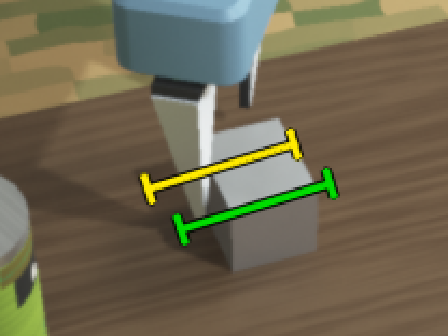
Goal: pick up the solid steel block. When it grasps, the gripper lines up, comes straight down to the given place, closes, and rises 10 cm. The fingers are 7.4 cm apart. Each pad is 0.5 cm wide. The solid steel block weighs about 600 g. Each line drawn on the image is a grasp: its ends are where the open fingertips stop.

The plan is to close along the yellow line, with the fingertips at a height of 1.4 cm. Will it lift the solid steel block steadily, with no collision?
No
